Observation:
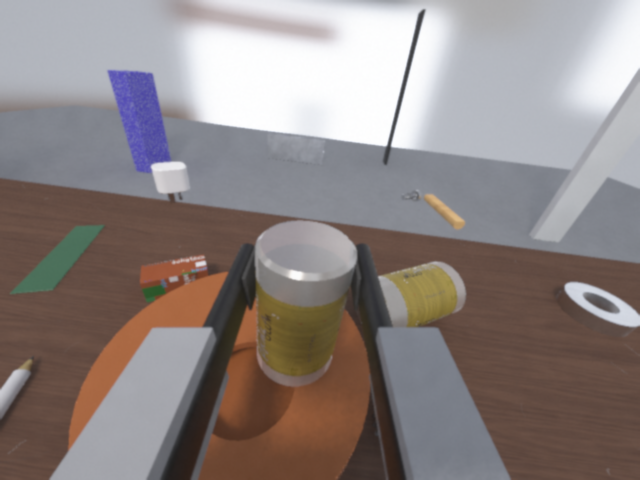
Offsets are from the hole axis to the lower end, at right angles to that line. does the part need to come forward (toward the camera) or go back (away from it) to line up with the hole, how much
forward, 16.0 mm

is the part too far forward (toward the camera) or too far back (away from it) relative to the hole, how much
too far back, 16.0 mm

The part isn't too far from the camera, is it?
Yes, it is.

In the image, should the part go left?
Yes
